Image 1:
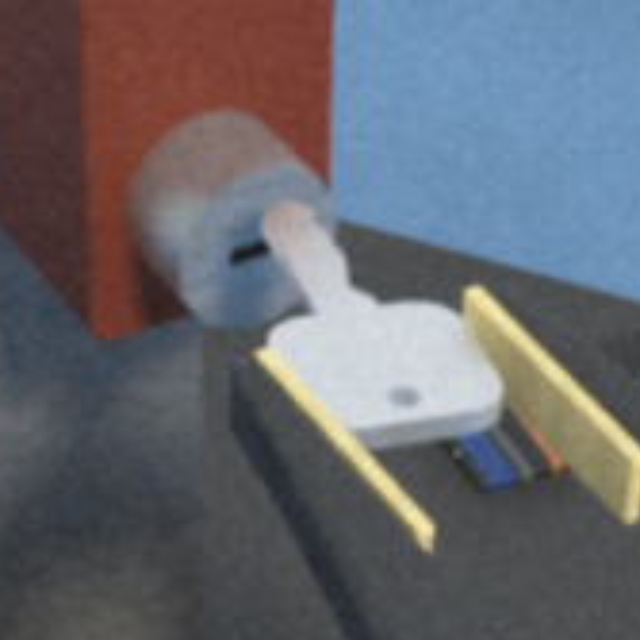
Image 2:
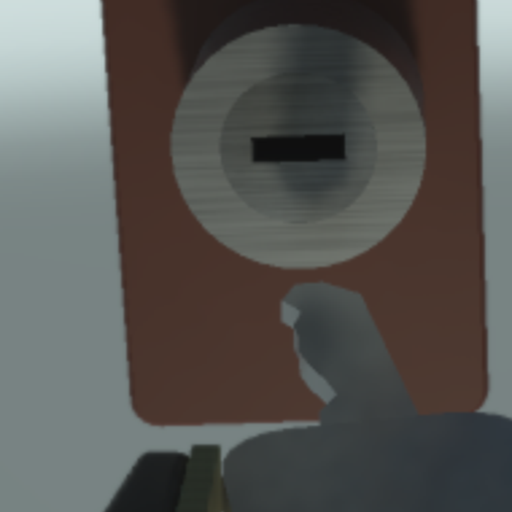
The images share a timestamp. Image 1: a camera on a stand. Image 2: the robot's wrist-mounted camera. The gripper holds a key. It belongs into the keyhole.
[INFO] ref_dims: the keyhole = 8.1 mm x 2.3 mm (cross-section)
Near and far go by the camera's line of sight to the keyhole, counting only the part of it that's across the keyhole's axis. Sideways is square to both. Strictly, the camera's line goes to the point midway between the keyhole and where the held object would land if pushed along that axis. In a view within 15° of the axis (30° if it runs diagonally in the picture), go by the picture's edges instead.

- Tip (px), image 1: (284, 208)
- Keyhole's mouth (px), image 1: (258, 249)
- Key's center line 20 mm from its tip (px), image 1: (336, 295)
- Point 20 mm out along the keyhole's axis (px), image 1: (341, 336)
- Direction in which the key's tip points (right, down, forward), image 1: [-0.32, -0.68, 0.66]
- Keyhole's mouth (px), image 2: (298, 148)
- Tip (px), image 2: (308, 293)
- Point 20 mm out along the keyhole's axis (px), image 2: (285, 223)
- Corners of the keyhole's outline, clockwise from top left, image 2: (251, 137), (344, 133), (345, 159), (252, 163)
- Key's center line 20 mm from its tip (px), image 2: (355, 402)
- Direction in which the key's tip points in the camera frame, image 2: [-0.22, -0.30, 0.93]
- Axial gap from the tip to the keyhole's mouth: 7.5 mm
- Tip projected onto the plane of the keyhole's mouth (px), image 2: (312, 262)
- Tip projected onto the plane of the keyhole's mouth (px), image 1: (254, 176)

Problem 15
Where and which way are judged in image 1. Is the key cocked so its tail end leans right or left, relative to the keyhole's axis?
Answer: Left

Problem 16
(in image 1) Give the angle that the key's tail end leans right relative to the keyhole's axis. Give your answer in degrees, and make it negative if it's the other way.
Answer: -8

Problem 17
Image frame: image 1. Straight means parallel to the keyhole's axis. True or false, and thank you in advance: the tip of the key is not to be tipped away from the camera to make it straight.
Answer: True

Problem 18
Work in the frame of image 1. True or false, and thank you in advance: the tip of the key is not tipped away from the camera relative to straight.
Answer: False

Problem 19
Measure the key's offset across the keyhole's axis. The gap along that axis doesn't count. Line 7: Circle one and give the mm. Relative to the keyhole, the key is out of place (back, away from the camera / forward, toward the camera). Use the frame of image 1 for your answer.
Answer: Forward, toward the camera, 8.9 mm

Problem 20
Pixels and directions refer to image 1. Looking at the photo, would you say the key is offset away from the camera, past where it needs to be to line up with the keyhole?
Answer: No
